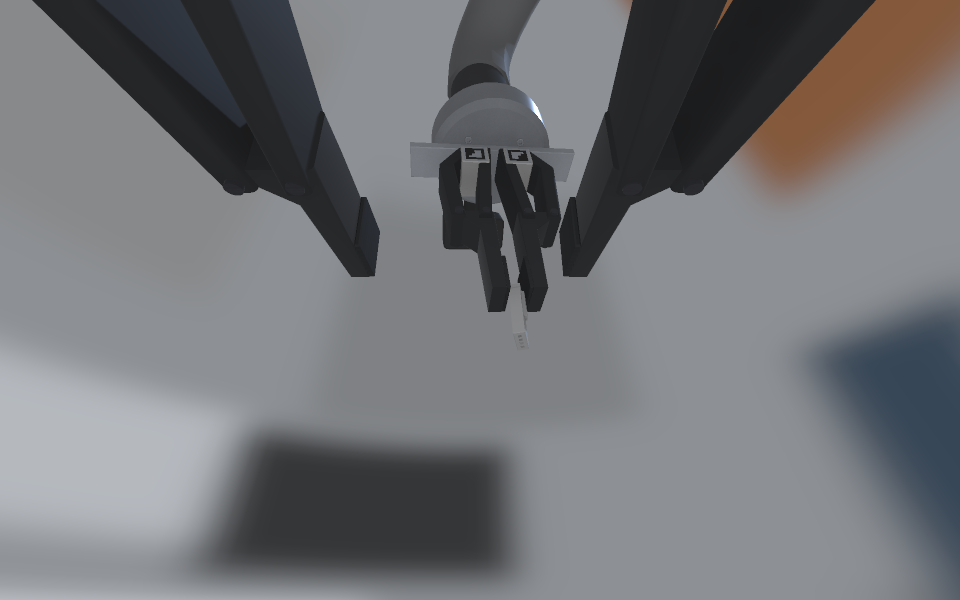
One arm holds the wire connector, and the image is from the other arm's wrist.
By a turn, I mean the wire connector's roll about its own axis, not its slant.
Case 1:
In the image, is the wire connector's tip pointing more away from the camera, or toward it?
toward
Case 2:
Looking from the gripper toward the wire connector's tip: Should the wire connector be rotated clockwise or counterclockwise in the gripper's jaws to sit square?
counterclockwise
